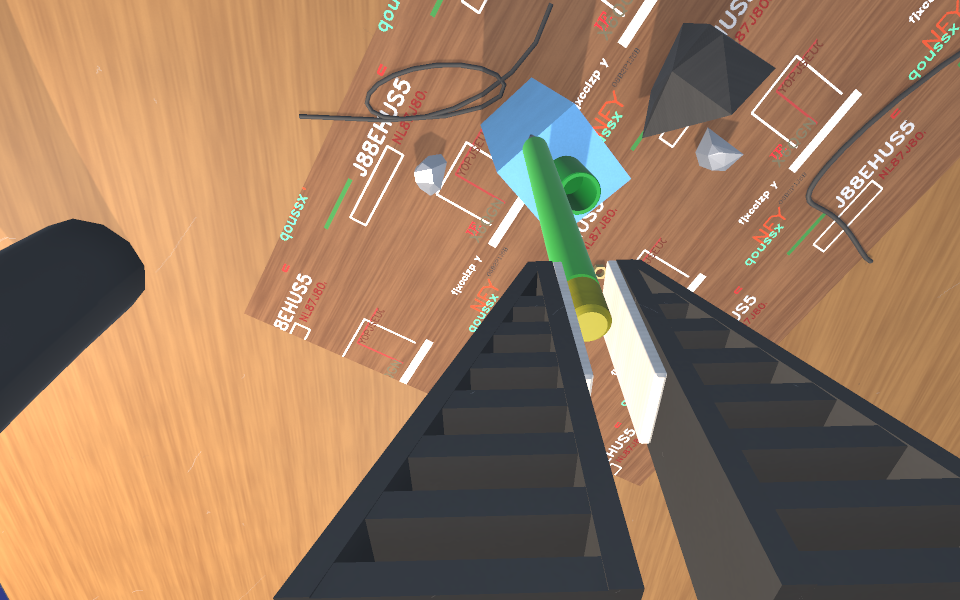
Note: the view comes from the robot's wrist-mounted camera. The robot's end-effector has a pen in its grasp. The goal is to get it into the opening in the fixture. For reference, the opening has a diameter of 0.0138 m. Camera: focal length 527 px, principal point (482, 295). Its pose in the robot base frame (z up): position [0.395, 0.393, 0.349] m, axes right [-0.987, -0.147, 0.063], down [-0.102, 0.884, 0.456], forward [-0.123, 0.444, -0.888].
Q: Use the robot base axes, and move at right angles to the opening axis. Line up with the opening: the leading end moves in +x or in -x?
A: -x

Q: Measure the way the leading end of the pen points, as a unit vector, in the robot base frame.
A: [-0.03, -0.12, -0.99]

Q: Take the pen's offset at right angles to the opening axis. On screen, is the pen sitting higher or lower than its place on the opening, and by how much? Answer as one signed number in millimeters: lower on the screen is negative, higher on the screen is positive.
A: +23.8 mm

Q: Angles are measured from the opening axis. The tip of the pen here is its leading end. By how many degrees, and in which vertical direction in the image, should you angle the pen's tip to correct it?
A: 7° down

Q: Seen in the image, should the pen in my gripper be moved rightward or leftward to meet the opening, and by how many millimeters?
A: Rightward, 21.1 mm

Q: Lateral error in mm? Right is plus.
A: -21.1 mm

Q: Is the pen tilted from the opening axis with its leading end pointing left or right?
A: Right

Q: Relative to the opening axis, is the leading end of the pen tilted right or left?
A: Right

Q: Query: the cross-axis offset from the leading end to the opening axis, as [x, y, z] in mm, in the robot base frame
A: [-24.4, 20.5, 0.0]

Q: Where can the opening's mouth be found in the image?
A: (579, 194)

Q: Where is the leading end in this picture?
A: (531, 135)

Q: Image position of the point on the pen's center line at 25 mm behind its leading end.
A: (538, 159)

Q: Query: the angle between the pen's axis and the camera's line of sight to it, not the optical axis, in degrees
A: 18

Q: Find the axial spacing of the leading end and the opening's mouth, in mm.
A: 7.4

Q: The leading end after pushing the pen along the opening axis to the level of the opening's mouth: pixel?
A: (528, 131)

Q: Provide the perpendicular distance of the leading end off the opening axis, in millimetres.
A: 31.8
